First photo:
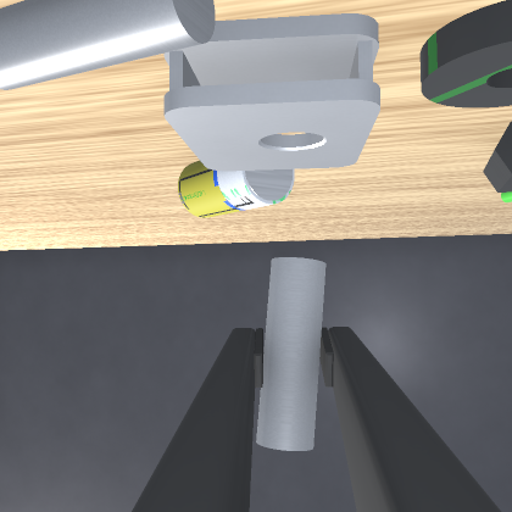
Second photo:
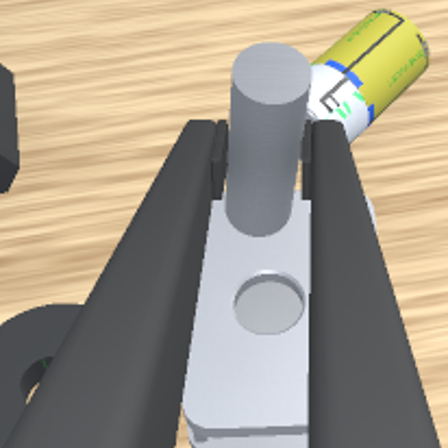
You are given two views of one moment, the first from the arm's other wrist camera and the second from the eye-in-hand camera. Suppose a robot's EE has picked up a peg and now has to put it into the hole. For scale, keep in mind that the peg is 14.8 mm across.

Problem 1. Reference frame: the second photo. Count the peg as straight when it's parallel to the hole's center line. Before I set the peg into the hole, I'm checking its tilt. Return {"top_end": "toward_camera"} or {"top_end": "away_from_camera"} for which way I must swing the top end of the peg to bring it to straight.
{"top_end": "away_from_camera"}
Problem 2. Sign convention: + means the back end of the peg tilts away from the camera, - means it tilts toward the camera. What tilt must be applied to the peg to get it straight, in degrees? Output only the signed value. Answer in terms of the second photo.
+7
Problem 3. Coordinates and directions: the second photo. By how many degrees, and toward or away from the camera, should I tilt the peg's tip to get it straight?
7 degrees, toward the camera.
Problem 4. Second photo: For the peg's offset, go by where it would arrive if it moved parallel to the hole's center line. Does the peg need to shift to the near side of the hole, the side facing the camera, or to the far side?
near
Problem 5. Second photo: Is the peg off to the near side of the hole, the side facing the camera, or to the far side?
far
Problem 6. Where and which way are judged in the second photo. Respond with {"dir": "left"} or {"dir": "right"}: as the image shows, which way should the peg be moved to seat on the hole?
{"dir": "right"}
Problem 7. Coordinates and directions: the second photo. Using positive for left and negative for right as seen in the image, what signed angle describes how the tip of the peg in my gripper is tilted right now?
5°
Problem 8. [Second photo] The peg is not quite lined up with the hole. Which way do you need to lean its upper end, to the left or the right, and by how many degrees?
To the left, 5°
